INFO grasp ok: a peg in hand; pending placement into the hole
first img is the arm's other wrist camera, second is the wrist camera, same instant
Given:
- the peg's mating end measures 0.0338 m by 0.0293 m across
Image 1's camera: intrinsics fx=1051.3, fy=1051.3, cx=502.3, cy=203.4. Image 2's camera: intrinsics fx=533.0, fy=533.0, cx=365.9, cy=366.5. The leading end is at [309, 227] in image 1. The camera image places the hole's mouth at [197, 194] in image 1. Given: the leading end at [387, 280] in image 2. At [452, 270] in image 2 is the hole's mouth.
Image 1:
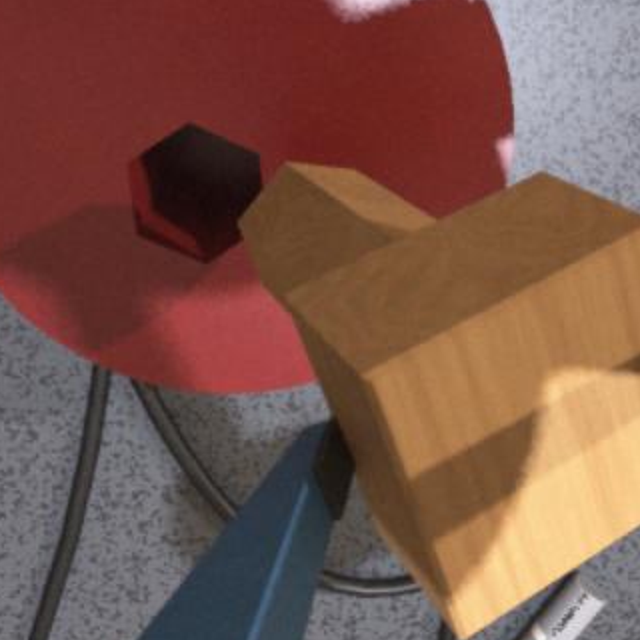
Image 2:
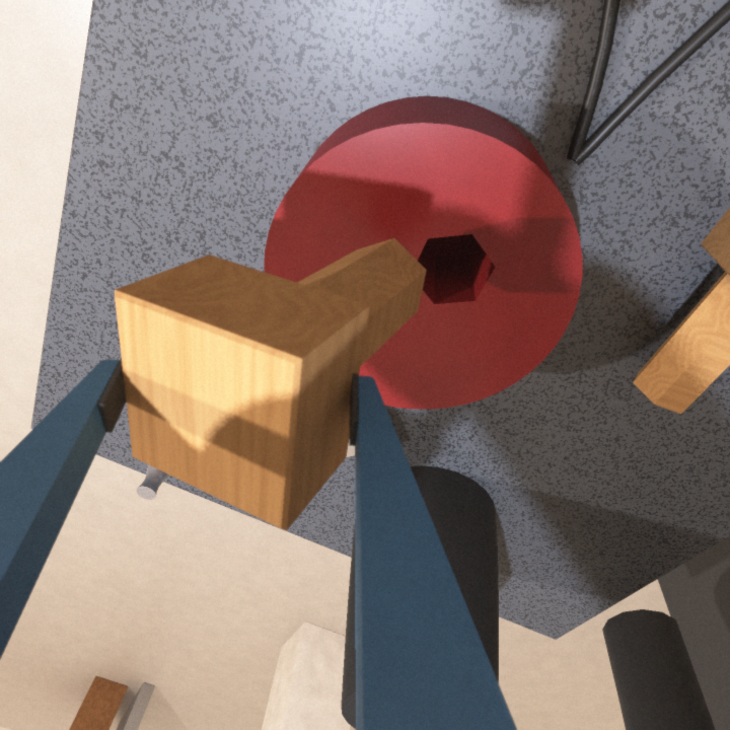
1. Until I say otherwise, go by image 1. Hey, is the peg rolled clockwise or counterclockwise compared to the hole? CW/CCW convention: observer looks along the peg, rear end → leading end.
counterclockwise

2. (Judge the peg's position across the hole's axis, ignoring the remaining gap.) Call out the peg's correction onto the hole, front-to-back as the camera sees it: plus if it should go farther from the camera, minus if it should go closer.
+9 mm

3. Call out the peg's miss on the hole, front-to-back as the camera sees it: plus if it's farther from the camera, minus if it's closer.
-9 mm

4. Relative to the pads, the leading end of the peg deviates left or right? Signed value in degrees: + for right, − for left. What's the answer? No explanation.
-27

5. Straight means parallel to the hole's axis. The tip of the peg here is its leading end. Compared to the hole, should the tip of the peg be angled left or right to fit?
Right.

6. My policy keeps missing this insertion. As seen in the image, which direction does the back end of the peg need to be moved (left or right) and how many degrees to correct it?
Left, 19 degrees

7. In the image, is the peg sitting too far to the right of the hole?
Yes

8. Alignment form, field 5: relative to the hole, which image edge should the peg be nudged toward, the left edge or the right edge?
Left edge
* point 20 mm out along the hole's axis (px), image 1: [187, 216]
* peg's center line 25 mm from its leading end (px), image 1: [348, 260]
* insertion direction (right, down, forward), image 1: [-0.15, -0.27, 0.95]
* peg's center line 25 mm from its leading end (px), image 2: [360, 300]
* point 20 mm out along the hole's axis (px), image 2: [452, 292]
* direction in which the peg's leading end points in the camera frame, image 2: [0.42, -0.41, 0.81]
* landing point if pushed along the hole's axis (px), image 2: [393, 244]
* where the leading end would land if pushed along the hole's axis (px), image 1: [312, 189]
